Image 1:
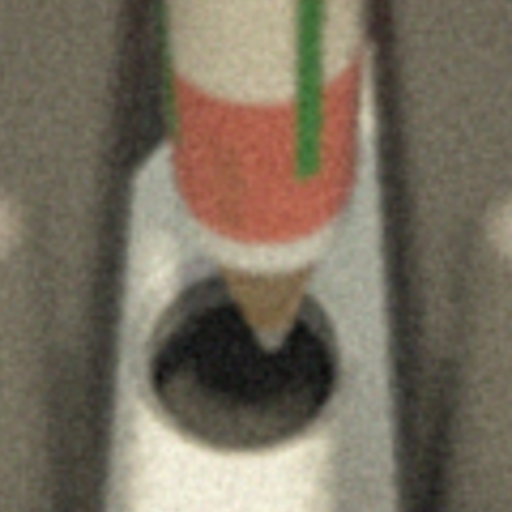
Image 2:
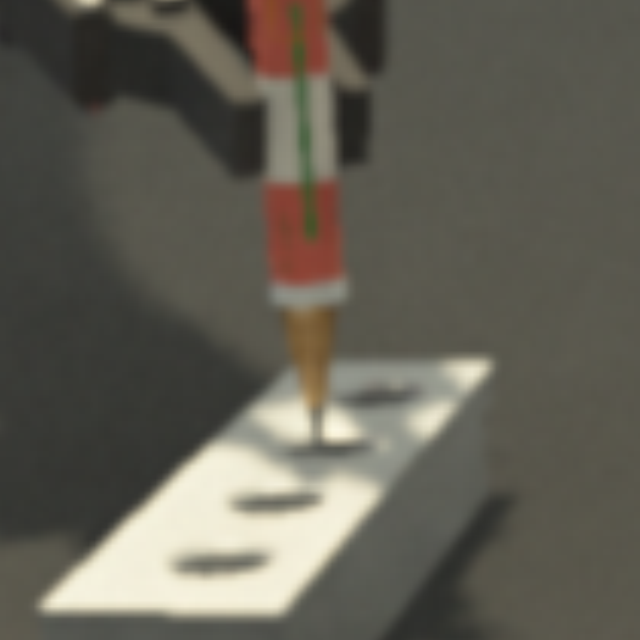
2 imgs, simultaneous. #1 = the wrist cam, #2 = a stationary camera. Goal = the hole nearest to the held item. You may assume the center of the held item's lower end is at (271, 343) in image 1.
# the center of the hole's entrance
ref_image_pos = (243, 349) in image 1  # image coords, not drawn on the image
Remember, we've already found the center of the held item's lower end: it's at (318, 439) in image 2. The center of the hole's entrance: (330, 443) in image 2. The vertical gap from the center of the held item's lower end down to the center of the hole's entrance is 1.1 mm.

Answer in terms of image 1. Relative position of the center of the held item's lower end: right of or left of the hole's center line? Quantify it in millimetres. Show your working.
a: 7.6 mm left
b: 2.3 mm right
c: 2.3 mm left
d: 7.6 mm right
Leading end at (271, 343), hole at (243, 349)
Gap along the axis ≈ 1.1 mm
Pushed straight in, it lands at (270, 348)
Its miss has a component of 27.2 px right
Scale that way ≈ 11.98 px/mm
Offset = 27.2 / 11.98 = 2.3 mm
Answer: b
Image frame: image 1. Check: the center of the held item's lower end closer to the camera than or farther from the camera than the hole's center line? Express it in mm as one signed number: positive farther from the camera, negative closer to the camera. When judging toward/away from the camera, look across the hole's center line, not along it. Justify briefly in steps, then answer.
Image 1: leading end at (271, 343), hole at (243, 349)
Image 2: leading end at (318, 439), hole at (330, 443)
Let g be the gap along the axis, d the offset away from image 1's camera, and s the offset to the right in image 1
s ≈ 2.3 mm
In image 1 it looks 0.5 mm out along the axis: 0.42 g + 0.91 d - 0.01 s = 0.5
In image 2 it looks 0.8 mm out along the axis: 0.96 g - 0.27 d - 0.09 s = 0.8
Solving: g = 1.1 mm, d = 0.1 mm
Answer: 0.1
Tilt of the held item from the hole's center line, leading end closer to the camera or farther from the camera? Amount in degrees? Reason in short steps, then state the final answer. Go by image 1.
If it were straight, the held item would be seen about 25° from end-on
It's seen about 23° from end-on
Its back end leans 25 - 23 = 2° closer to the camera, so its leading end points farther from the camera
Answer: farther, 2 degrees
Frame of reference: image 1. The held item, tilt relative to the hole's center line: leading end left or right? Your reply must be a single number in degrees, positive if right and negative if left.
1
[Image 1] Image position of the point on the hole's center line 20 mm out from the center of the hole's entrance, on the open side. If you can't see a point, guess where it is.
(243, 235)
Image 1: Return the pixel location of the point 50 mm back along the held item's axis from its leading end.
(261, 16)
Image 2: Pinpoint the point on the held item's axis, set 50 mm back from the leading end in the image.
(300, 179)
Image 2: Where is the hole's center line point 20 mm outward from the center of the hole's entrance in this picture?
(321, 341)
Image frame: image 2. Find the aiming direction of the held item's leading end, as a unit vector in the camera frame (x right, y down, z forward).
[0.00, 0.96, 0.26]
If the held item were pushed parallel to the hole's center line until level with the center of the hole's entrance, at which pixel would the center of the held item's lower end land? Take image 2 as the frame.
(318, 445)
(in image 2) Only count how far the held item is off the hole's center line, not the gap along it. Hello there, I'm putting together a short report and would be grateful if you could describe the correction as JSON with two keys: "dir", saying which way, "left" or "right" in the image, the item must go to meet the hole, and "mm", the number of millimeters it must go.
{"dir": "right", "mm": 2.1}
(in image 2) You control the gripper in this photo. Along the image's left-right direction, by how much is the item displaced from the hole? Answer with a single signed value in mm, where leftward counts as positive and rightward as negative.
+2.1 mm
